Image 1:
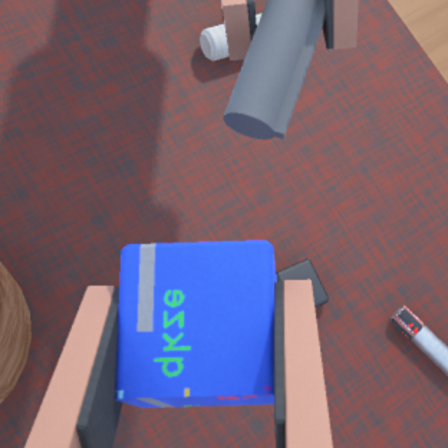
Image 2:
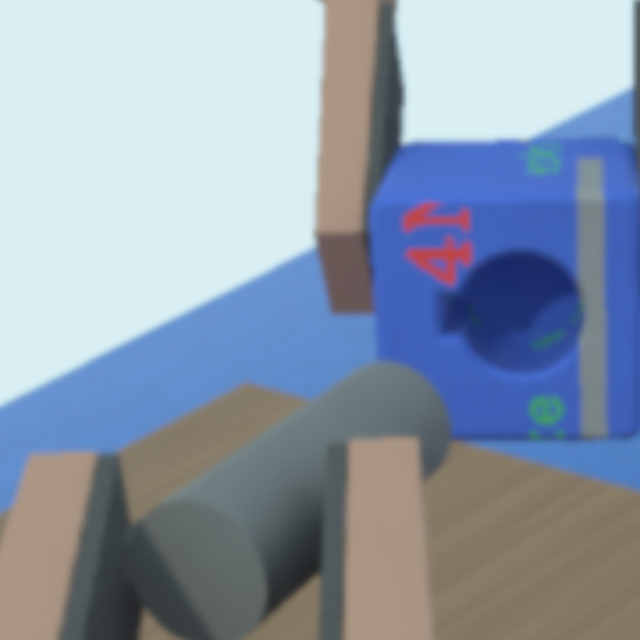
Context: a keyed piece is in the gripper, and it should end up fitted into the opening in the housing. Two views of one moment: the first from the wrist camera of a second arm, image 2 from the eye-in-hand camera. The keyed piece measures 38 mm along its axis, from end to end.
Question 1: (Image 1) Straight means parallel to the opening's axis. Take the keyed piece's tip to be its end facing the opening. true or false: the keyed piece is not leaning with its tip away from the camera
false
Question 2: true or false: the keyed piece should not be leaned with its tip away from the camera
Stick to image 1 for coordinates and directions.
true
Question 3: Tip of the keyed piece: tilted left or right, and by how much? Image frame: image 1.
Left by 19°
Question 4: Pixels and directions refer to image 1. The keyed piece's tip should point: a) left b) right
b
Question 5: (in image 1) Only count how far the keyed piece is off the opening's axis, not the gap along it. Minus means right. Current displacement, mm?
-12.1 mm
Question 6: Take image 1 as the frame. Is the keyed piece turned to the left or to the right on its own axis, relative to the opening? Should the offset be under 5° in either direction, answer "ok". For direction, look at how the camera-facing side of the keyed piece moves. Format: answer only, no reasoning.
ok
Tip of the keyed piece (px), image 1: (248, 126)
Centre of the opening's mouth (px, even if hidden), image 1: (196, 258)
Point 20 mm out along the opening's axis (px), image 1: (197, 175)
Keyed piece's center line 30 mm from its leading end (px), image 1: (286, 22)
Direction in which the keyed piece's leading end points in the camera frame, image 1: [-0.30, 0.90, -0.30]
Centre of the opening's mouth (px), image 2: (521, 315)
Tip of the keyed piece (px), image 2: (391, 423)
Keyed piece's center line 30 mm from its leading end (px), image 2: (245, 537)
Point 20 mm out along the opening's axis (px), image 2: (514, 370)
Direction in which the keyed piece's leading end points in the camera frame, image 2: [0.39, -0.25, 0.89]
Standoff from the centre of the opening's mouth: 32.7 mm
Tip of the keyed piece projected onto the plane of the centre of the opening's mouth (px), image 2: (420, 327)
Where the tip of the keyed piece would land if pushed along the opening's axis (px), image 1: (250, 258)
